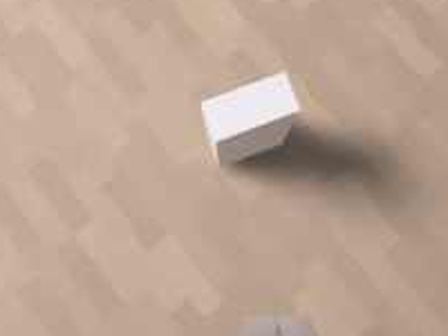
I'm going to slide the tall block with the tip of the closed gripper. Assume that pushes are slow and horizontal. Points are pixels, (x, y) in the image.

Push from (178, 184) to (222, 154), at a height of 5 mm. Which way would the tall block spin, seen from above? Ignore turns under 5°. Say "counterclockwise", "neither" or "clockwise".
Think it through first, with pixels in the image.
In the image, it goes mostly right.
The center of mass is at (247, 126). Projected to the push's height, it's at (245, 139).
The push's line passes through the center of mass.
Pushing right, through the center of mass, slides it with almost no turn.
Answer: neither
